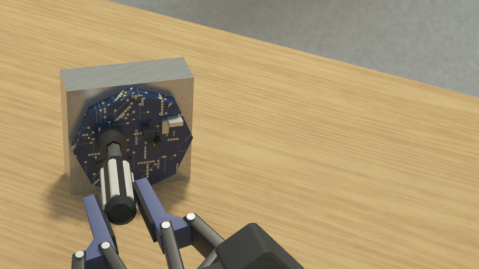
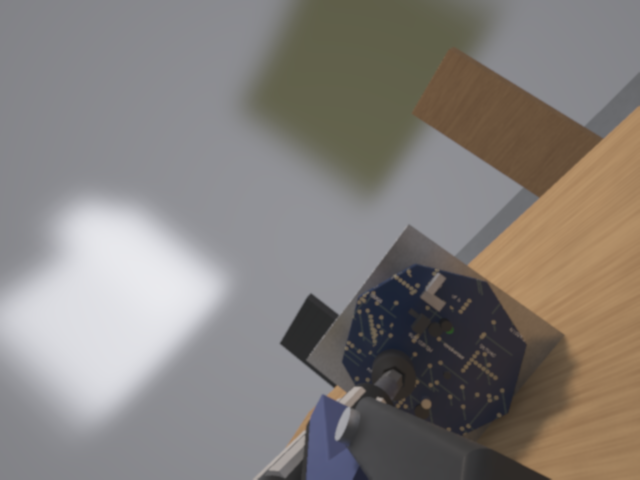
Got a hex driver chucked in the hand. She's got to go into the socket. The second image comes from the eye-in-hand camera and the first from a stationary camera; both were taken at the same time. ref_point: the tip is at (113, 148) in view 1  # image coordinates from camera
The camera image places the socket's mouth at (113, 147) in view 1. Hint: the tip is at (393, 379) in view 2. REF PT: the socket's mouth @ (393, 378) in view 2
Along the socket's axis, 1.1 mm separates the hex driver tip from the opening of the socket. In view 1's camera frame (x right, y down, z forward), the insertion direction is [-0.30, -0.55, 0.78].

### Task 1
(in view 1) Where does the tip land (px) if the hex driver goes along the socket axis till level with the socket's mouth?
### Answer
(113, 147)

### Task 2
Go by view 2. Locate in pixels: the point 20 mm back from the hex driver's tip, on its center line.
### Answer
(380, 395)

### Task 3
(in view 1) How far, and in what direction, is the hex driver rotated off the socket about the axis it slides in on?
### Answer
10 degrees counterclockwise

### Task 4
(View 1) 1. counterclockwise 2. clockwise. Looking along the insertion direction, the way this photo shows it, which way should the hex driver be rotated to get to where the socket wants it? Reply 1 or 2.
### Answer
2

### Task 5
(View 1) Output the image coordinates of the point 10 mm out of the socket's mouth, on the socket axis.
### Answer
(116, 156)

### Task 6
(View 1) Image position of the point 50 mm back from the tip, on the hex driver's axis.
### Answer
(117, 179)

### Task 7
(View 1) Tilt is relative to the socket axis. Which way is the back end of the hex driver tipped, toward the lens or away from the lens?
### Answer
Toward the lens

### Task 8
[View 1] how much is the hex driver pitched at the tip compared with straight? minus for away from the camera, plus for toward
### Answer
-15°

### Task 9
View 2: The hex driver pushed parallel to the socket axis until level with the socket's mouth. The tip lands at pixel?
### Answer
(393, 378)

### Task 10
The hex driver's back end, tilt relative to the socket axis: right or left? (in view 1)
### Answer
Left

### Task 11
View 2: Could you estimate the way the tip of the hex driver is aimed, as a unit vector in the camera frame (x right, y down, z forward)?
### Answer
[0.43, 0.02, 0.90]
